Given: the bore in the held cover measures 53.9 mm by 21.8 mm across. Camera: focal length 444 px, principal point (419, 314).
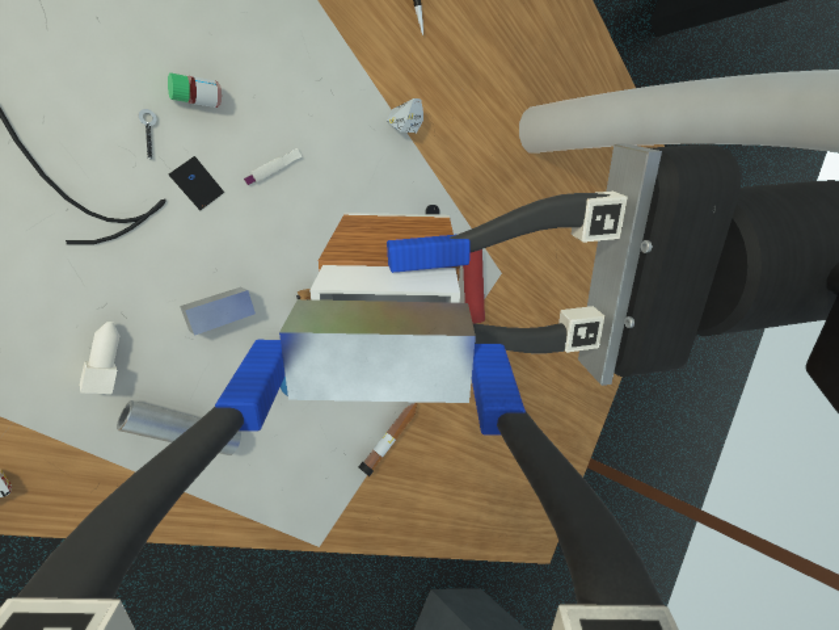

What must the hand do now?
It's lined up and straight, so guide it straight on.
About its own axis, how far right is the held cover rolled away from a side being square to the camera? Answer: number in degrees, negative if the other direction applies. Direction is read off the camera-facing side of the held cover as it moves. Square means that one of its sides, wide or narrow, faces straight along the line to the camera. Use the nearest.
-7.7
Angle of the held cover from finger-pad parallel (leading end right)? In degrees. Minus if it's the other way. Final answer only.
0.0
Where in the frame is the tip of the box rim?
(385, 317)
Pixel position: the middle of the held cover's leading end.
(383, 332)
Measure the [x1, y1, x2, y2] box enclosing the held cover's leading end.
[297, 299, 467, 363]
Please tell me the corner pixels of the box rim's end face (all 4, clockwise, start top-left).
(310, 289), (460, 292), (456, 343), (315, 340)
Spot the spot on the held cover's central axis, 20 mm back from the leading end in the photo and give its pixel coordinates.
(378, 365)
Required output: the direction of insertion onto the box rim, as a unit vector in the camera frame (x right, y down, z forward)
[0.00, -0.46, 0.89]
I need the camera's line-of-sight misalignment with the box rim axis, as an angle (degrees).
28.3°
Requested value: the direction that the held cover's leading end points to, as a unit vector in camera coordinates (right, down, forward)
[0.00, -0.46, 0.89]
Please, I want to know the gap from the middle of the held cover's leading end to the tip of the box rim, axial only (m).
0.011 m
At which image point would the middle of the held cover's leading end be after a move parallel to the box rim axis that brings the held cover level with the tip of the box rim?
(385, 317)
